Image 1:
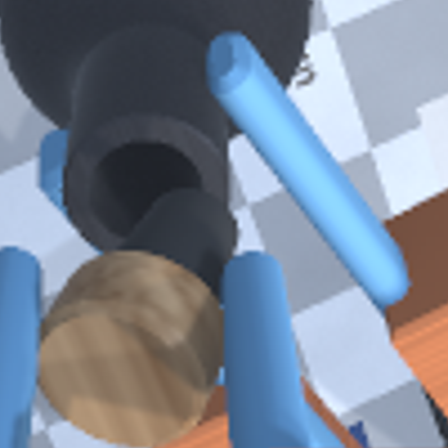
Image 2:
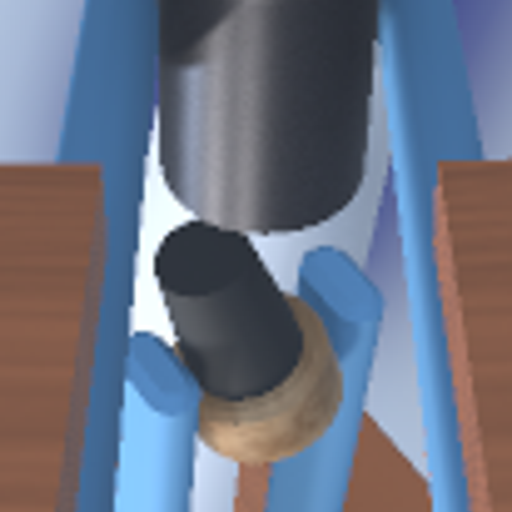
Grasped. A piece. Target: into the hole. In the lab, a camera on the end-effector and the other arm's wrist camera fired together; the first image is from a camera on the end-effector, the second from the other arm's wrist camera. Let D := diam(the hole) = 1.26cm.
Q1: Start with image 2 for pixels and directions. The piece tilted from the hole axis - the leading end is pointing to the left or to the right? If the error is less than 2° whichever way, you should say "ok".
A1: left
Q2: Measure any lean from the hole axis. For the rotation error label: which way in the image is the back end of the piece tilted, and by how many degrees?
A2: Right, 16°
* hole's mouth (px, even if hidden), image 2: (262, 162)
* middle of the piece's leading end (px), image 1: (194, 227)
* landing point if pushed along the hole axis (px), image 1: (193, 175)
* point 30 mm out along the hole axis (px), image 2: (254, 372)
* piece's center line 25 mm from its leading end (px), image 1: (117, 376)
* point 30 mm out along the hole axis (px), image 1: (139, 346)
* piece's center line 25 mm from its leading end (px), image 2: (266, 395)
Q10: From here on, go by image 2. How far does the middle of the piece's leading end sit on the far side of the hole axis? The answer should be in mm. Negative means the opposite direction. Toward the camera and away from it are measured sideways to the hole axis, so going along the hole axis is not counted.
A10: -1.0
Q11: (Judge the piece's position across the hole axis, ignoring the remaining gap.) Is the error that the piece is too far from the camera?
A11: No
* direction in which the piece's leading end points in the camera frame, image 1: [0.29, -0.48, 0.83]
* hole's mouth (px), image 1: (146, 192)
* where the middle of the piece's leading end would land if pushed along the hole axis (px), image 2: (202, 169)
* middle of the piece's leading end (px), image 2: (201, 256)
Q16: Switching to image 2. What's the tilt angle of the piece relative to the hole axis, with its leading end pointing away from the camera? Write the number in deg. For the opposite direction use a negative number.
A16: -5
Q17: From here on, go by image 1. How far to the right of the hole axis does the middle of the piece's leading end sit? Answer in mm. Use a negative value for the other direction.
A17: 5.1
